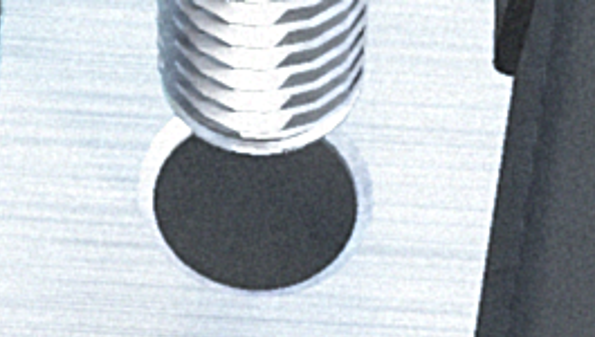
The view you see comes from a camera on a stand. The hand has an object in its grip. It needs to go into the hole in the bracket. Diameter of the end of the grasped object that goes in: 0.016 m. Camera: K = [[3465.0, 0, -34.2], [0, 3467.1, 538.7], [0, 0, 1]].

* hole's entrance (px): [256, 194]
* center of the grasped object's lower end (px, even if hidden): [261, 73]
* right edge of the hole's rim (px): [359, 208]
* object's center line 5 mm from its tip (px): [262, 33]
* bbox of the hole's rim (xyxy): [153, 105, 359, 285]
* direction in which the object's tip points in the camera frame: [0.06, 0.49, 0.87]
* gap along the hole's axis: 19 mm
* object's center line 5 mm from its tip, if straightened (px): [266, 37]
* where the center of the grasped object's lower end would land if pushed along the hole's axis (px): [243, 197]
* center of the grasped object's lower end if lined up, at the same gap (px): [275, 70]

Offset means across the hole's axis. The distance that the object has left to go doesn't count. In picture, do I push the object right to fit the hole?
Yes

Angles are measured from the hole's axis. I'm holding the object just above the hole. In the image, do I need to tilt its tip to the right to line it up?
No

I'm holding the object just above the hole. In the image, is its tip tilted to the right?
Yes

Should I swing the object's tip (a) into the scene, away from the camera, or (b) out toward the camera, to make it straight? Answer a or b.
a

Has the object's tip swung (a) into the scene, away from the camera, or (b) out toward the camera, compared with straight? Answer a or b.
b

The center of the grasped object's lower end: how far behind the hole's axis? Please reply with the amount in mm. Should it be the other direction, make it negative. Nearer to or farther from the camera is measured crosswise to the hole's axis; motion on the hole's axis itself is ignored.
0
